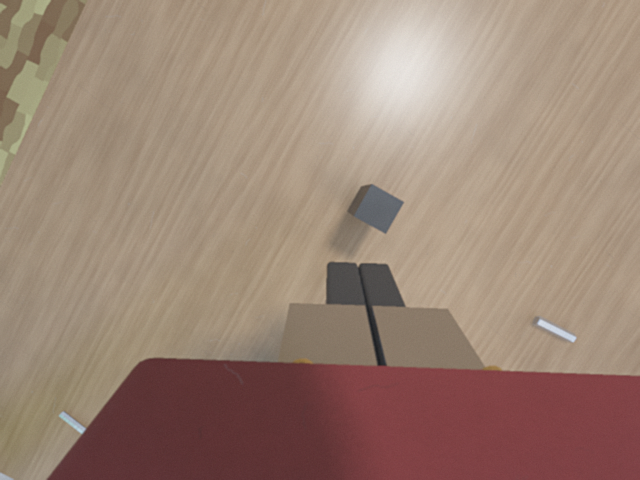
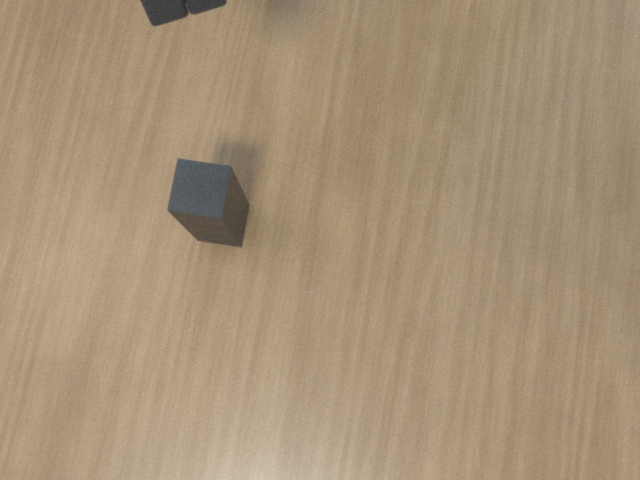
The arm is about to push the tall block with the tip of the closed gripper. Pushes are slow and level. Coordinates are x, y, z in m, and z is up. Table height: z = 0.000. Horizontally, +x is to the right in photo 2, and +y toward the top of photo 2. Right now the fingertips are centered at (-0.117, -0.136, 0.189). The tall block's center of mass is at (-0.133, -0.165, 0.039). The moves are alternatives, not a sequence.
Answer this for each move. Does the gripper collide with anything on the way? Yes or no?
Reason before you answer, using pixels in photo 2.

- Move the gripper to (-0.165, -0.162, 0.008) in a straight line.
Path of the gripper's tip: (186, 3) to (164, 213)
Height above the table: 0.189 m to 0.008 m
After 0.118 m, a finger hits the tall block at (177, 158).
Answer: Yes

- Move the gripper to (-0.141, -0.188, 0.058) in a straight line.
Path of the gripper's tip: (186, 3) to (188, 243)
Height above the table: 0.189 m to 0.058 m
After 0.122 m, a finger hits the tall block at (189, 209).
Answer: Yes
